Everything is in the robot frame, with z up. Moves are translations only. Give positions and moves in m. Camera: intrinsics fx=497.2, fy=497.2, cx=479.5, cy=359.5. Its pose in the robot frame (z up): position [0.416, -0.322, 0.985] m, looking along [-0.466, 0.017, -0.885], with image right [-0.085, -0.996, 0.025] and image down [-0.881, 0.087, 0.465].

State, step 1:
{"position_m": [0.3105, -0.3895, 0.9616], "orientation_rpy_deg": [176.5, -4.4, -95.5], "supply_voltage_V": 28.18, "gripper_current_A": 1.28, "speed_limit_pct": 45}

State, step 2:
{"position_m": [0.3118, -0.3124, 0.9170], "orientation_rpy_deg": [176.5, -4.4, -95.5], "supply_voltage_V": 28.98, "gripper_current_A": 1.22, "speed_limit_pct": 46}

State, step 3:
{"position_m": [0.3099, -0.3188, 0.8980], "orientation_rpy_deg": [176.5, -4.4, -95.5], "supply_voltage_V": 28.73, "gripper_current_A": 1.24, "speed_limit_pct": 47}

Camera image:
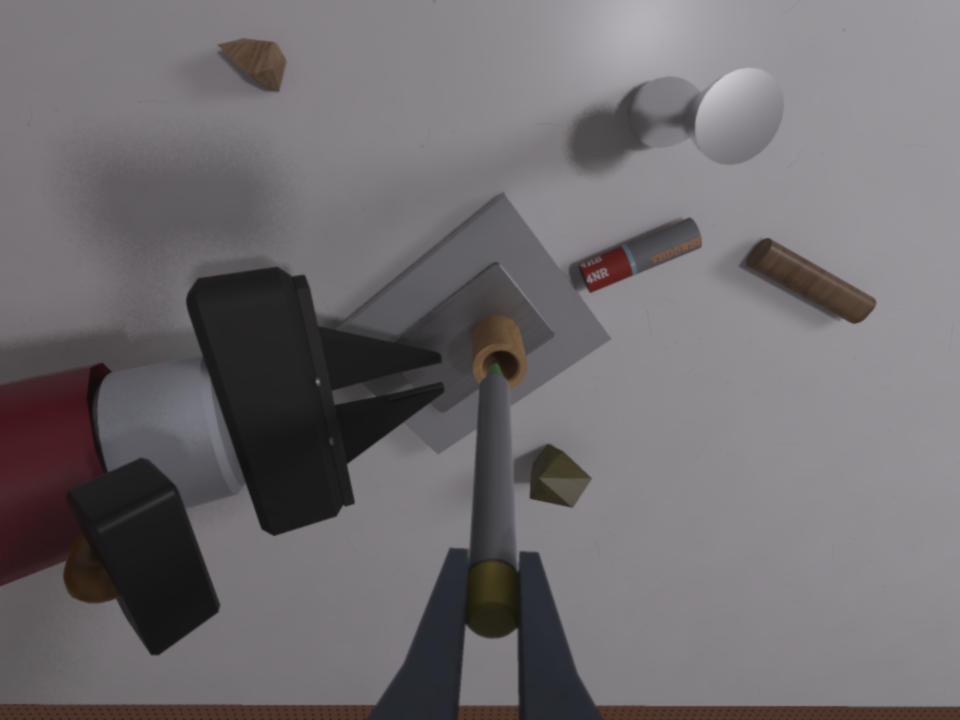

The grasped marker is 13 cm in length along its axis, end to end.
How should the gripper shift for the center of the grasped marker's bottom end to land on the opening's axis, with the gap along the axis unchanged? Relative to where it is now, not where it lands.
[-0.0199, -0.0030, 0.0000]

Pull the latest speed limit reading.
47%
